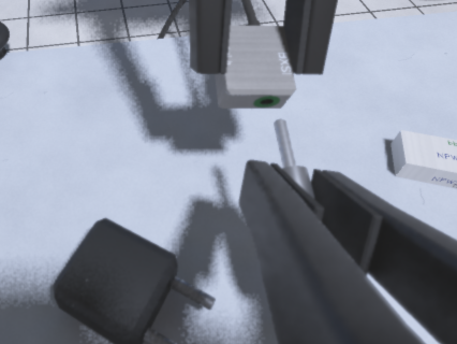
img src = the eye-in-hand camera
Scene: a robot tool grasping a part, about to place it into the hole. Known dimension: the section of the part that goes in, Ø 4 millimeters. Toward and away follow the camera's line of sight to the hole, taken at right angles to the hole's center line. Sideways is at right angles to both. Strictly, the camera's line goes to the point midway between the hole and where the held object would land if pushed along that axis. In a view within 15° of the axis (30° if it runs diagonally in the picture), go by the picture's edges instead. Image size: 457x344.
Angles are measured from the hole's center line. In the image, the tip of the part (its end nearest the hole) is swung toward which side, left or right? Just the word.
left
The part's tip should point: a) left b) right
b
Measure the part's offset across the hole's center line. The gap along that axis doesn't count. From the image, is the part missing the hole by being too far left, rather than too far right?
No
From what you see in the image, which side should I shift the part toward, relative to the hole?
The left
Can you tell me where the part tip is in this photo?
(279, 120)
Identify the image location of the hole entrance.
(266, 101)
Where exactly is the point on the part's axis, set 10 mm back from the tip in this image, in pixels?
(285, 148)
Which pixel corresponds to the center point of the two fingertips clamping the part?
(290, 189)
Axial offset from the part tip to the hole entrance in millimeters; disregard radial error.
7.4 mm
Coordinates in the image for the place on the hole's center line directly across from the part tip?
(270, 121)
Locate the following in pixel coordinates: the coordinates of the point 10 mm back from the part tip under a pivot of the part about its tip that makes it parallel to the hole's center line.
(284, 149)
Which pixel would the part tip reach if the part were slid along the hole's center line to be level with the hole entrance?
(275, 101)
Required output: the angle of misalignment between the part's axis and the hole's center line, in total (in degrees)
4
